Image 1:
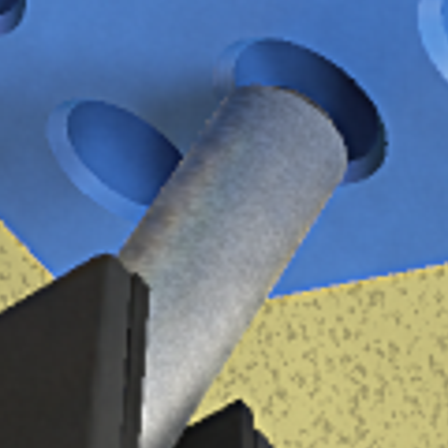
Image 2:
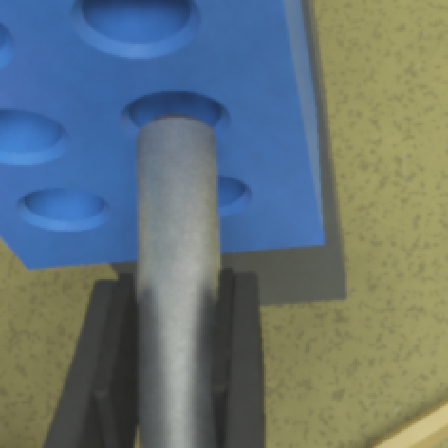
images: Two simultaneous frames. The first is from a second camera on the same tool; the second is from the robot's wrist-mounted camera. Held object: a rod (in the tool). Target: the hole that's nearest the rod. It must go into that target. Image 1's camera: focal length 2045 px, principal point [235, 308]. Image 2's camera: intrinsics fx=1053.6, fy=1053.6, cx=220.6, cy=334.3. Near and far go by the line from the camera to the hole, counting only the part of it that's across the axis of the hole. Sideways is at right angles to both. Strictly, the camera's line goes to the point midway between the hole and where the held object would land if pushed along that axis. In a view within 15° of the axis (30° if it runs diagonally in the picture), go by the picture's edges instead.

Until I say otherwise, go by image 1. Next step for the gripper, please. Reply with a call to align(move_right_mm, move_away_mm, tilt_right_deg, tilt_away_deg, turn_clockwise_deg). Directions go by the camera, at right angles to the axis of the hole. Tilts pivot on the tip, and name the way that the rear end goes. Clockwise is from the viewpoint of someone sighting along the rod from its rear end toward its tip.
align(-0.1, 0.1, -1, 0, 0)
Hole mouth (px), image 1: [298, 112]
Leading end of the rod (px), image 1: [293, 122]
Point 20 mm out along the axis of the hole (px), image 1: [183, 282]
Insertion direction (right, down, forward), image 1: [0.47, -0.72, 0.51]
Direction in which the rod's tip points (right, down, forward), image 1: [0.46, -0.73, 0.51]
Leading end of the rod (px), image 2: [175, 128]
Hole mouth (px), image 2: [175, 121]
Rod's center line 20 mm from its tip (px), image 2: [178, 251]
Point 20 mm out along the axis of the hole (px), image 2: [176, 244]
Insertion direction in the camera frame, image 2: [-0.02, -0.94, 0.34]
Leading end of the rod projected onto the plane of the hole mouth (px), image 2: [175, 121]
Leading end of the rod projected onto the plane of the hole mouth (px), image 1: [300, 113]
